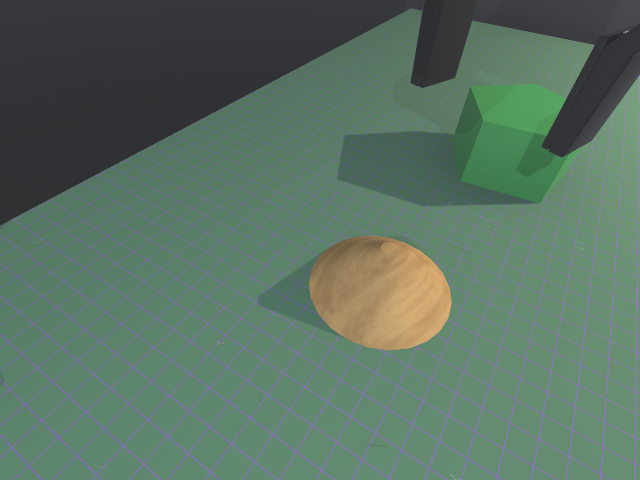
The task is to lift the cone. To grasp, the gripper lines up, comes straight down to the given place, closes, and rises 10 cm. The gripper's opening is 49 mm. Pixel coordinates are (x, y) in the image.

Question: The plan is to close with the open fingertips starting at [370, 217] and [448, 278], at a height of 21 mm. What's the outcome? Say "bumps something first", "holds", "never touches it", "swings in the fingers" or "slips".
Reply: slips
